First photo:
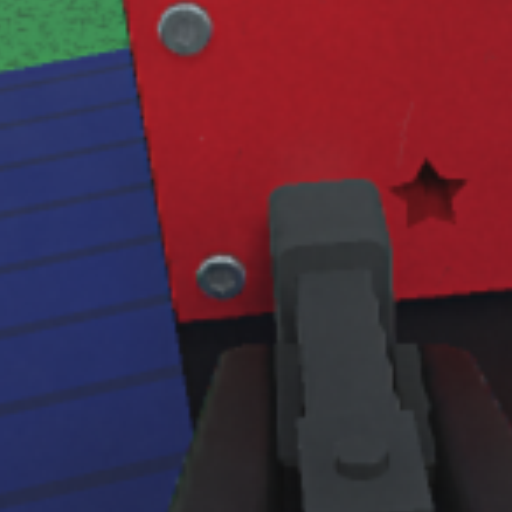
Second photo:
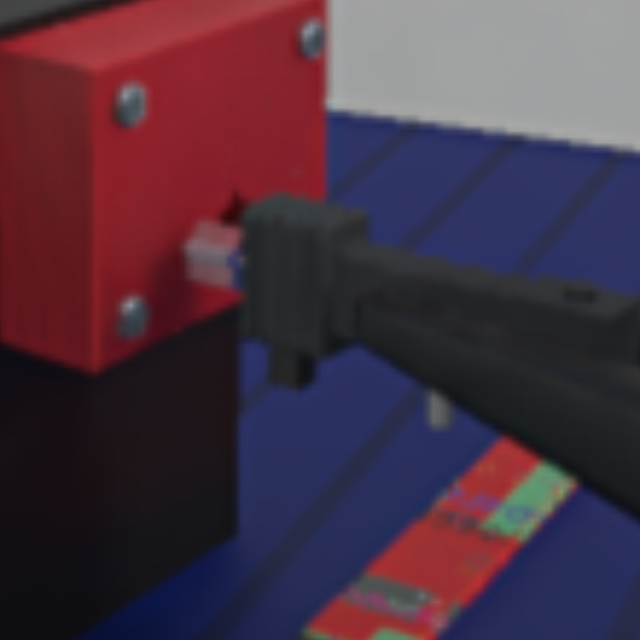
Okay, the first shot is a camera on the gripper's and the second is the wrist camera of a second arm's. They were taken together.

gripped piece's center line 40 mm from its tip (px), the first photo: (352, 442)
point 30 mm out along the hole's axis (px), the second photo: (437, 273)
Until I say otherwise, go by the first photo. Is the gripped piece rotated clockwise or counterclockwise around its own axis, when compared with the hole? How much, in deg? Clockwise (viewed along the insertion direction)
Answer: clockwise, 2°
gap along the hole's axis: 2.5 mm
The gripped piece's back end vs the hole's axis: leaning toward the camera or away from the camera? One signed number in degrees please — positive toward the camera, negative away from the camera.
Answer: +1
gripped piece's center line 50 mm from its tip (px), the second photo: (568, 342)
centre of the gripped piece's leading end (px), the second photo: (198, 248)
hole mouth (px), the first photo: (428, 196)
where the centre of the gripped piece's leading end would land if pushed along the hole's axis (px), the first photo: (320, 209)
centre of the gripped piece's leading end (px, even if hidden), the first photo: (321, 220)
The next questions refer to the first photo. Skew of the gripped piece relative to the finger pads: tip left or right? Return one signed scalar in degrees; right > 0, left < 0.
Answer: -1
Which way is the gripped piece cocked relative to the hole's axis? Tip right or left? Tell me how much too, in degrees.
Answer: left, 1°
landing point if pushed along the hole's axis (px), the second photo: (182, 244)
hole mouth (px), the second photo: (235, 218)
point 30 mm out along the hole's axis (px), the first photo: (465, 349)
